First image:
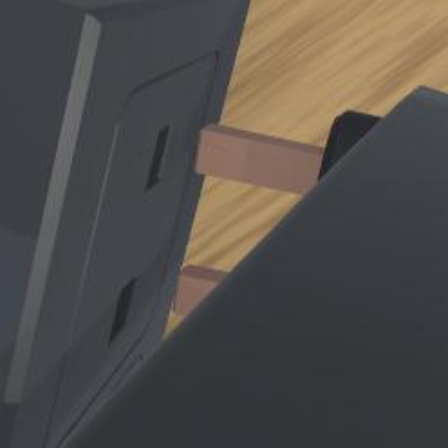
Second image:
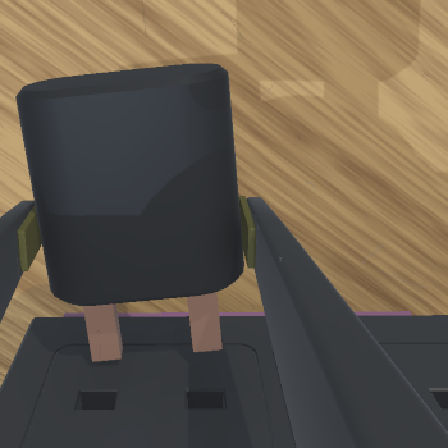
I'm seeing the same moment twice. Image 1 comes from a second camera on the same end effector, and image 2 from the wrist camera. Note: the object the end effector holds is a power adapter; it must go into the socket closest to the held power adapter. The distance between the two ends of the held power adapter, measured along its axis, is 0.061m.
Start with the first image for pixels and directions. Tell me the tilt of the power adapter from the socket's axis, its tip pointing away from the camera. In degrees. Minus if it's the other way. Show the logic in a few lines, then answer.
If it were straight, the power adapter would be seen about 79° from end-on
It's seen about 77° from end-on
Its tail end leans 79 - 77 = 2° towards the camera, so its tip points away from the camera
Final answer: 2
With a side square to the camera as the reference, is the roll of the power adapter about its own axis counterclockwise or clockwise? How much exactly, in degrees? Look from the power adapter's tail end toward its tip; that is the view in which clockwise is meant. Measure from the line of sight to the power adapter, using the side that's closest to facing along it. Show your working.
Across its tip, its midline runs from (175, 307) to (202, 125)
Square to the camera, that would run from (163, 317) to (212, 124)
So it's rolled about 23° counterclockwise
Final answer: 23 degrees counterclockwise
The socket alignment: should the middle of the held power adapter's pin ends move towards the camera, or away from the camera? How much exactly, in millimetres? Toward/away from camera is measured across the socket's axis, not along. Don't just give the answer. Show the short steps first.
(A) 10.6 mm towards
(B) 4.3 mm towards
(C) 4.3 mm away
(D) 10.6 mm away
The first image: tip at (188, 219), socket at (141, 234)
The second image: tip at (157, 351), socket at (151, 398)
Let g be the gap along the axis, d the offset away from the first image's camera, and s the offset downward in the first image
s ≈ -3.8 mm
In the first image it looks 5.4 mm out along the axis: 0.97 g + 0.23 d = 5.4
In the second image it looks 1.8 mm across the axis (right is positive): 0.48 d + 0.87 s = 1.8
Solving: g = 3.0 mm, d = 10.6 mm
Final answer: A
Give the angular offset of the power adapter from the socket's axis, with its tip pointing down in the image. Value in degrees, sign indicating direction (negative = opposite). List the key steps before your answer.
Tip at (188, 219)
10 mm back along its center line: (257, 233)
If it were straight, that would be at (256, 239)
The difference has a component of 5.8 px up in the image
At about 7.04 px/mm, that's 5.8 / 7.04 = 0.8 mm
Its tail end leans asin(0.8 / 10) = 5° that way, so its tip points down in the image
Final answer: 5
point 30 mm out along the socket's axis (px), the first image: (362, 299)
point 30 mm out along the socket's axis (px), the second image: (146, 263)
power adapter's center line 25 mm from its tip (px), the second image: (144, 247)
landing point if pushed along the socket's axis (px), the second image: (158, 363)
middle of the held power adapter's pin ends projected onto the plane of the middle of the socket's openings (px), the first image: (167, 212)
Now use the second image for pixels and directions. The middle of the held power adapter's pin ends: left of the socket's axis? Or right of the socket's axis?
right
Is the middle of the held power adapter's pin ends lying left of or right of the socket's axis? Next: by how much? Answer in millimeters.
1.7 mm right
